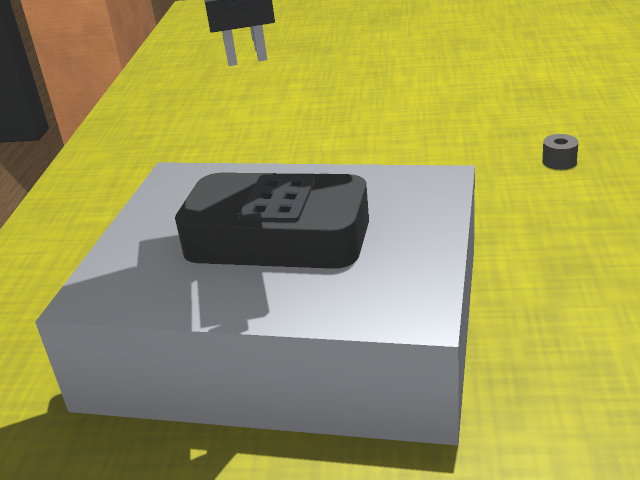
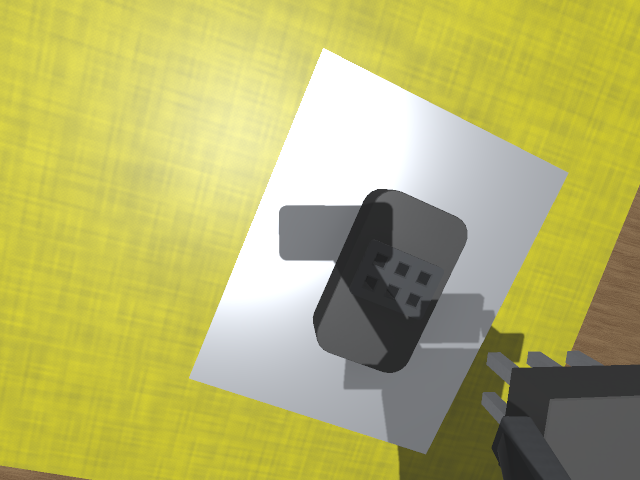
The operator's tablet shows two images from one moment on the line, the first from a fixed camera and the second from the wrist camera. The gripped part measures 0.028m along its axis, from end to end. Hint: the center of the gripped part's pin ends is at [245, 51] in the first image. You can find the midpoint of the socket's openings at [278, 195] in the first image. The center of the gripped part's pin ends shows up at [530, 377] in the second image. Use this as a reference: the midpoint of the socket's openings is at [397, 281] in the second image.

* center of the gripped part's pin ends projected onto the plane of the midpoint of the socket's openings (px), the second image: [423, 292]
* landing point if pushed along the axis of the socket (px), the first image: [269, 211]
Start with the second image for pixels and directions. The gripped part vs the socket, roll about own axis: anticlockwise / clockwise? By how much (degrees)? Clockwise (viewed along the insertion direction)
anticlockwise, 21 deg
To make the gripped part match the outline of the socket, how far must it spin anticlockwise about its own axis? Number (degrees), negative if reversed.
-21
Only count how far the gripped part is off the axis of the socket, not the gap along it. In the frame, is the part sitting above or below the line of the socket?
Below
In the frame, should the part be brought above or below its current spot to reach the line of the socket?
Above
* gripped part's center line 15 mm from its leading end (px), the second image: [573, 411]
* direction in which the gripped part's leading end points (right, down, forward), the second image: [-0.12, -0.17, 0.98]
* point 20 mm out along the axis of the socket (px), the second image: [412, 294]
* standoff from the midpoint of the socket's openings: 77.0 mm
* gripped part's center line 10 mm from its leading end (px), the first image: [241, 27]
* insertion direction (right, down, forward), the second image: [-0.11, -0.17, 0.98]
